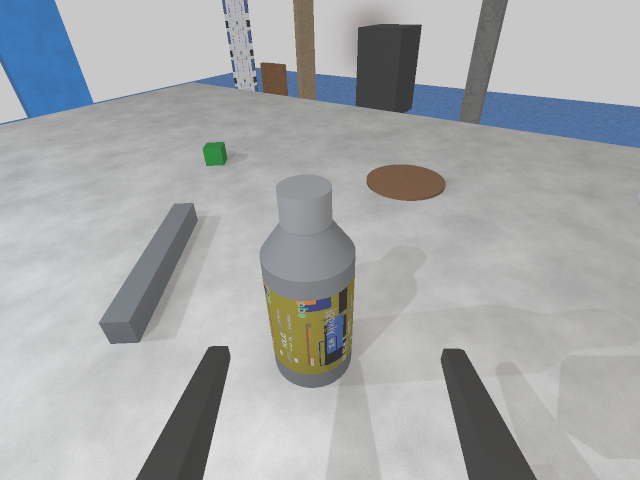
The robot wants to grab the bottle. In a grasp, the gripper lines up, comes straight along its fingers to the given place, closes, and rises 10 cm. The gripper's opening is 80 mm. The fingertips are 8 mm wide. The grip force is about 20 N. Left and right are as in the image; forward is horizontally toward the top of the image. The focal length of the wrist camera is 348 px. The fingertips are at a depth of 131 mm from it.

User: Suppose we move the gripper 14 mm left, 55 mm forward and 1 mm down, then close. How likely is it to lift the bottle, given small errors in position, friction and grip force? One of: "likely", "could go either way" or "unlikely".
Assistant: unlikely
